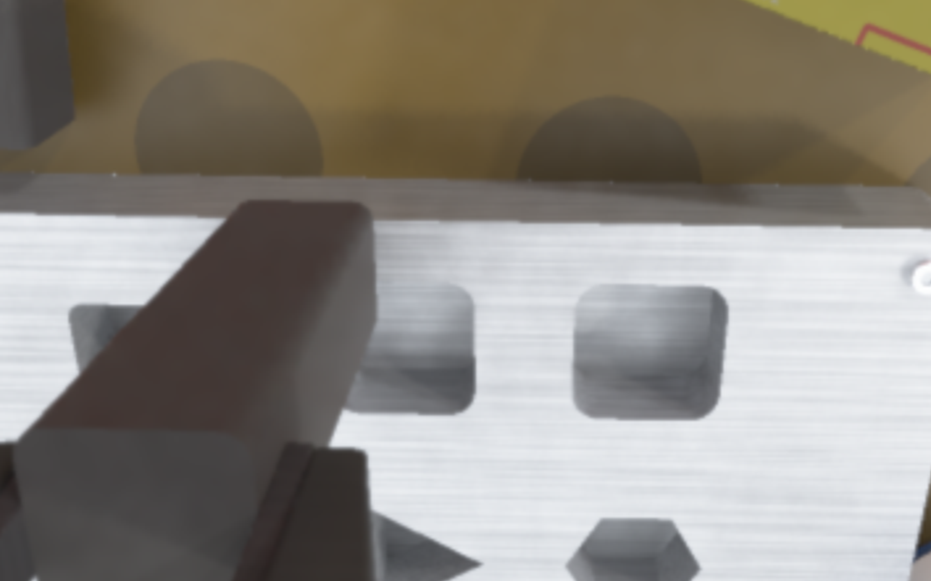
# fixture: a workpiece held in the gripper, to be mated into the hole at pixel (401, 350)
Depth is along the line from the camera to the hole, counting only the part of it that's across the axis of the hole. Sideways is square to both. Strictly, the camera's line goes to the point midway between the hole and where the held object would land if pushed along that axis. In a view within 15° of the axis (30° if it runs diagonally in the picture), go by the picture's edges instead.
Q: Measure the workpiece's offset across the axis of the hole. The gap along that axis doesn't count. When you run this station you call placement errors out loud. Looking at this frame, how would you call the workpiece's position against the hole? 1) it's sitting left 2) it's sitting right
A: 1
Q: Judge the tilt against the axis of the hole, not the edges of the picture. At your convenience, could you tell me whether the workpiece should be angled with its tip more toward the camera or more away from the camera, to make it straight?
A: Toward
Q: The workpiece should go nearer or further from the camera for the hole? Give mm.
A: Further, 7.6 mm.
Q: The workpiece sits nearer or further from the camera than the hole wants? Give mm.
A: Nearer, 7.6 mm.
